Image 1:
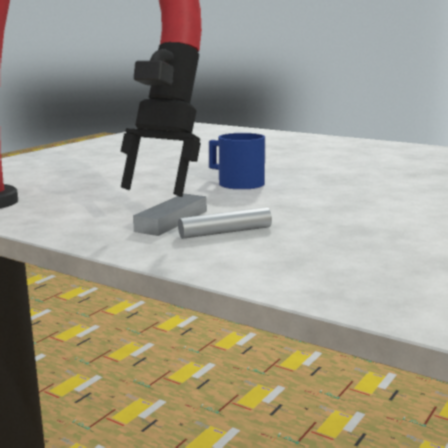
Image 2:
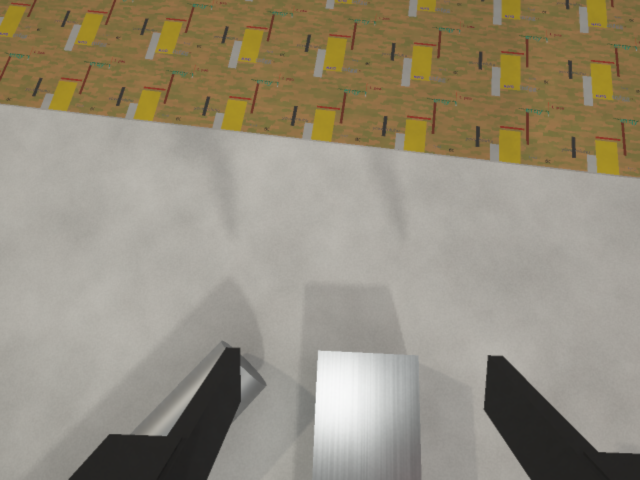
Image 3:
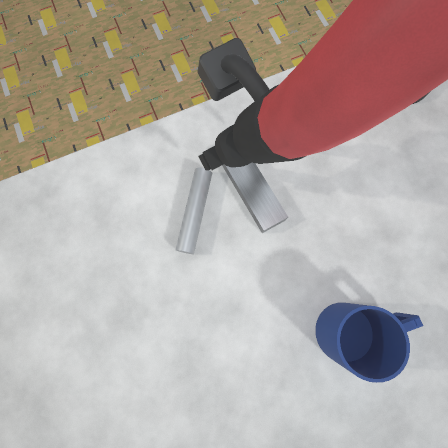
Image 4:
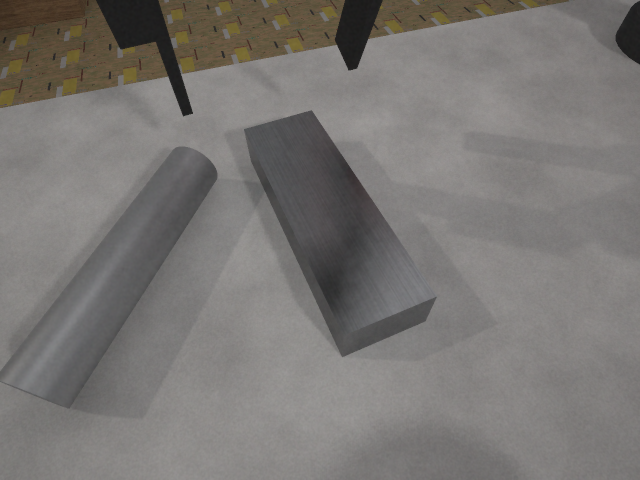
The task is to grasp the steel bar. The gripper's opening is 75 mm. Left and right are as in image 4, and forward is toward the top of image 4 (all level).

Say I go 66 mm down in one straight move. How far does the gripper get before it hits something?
About 30 mm
